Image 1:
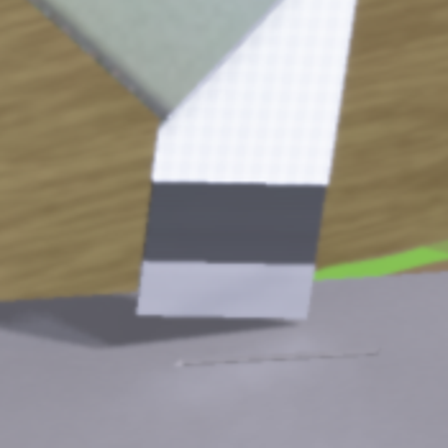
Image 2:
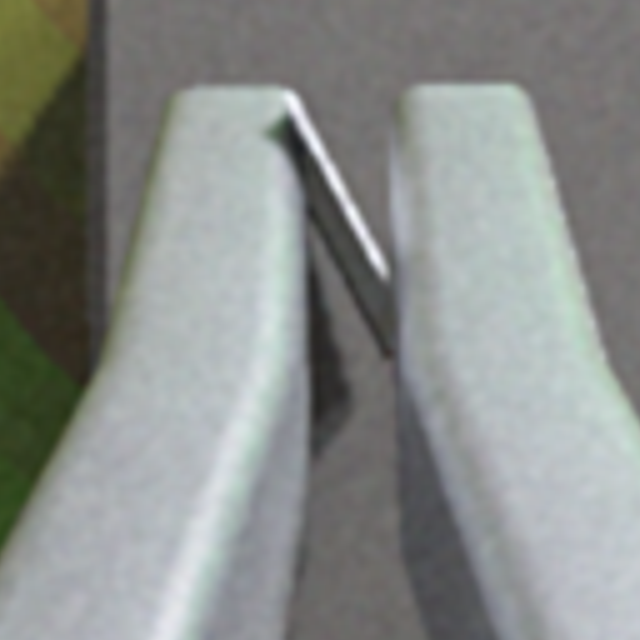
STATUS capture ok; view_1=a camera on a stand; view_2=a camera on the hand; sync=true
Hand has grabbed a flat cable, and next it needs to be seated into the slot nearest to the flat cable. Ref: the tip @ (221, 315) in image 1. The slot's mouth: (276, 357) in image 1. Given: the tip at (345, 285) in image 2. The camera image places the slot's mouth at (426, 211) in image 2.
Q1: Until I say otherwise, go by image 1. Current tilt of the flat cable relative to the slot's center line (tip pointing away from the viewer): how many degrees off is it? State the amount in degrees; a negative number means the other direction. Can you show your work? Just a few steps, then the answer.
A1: If it were straight, the flat cable would be seen about 77° from end-on
It's seen about 75° from end-on
Its tail end leans 77 - 75 = 2° toward the viewer, so its tip points away from the viewer
Final answer: 2
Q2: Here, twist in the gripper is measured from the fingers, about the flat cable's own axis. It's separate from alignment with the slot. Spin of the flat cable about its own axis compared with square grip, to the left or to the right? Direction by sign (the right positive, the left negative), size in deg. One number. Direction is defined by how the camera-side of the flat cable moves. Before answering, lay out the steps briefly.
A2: Across its tip, its midline runs from (137, 314) to (304, 317)
Square in the fingers, that would run from (137, 303) to (306, 328)
So it's rolled about 27° to the right
Final answer: 27
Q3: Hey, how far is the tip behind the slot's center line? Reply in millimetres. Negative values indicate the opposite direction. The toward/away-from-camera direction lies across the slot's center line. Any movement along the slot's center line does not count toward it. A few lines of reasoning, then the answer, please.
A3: Tip at (221, 315), slot at (276, 357)
Gap along the axis ≈ 1.8 mm
Pushed straight in, it lands at (223, 339)
Its miss has a component of 23.1 px away from the viewer
Scale that way ≈ 3.34 px/mm
Offset = 23.1 / 3.34 = 6.9 mm
Final answer: 6.9
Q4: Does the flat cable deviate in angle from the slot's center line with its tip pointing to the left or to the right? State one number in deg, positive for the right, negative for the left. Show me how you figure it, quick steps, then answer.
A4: Tip at (221, 315)
20 mm back along its center line: (259, 41)
If it were straight, that would be at (197, 41)
The difference has a component of 61.1 px to the right
At about 14.66 px/mm, that's 61.1 / 14.66 = 4.2 mm
Its tail end leans asin(4.2 / 20) = 12° that way, so its tip points to the left
Final answer: -12
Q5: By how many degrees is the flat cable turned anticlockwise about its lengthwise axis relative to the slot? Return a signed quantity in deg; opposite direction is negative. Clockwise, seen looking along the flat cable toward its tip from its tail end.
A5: 27
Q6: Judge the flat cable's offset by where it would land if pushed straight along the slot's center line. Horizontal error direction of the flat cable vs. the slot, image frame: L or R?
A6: L
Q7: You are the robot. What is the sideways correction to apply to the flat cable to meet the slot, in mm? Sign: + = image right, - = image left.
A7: +3.6 mm
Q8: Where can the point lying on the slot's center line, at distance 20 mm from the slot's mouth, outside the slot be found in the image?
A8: (253, 75)
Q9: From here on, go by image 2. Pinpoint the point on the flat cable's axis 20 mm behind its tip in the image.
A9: (344, 241)
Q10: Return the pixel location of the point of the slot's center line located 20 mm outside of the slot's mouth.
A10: (443, 225)
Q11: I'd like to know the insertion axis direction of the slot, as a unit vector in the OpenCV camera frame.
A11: [-0.01, 0.07, 1.00]
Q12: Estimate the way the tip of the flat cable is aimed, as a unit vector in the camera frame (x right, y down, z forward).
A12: [0.01, 0.28, 0.96]
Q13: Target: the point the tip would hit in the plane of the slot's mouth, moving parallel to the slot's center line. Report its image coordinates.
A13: (345, 283)
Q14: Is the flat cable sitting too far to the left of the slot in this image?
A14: Yes
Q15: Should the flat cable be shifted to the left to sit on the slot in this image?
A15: No
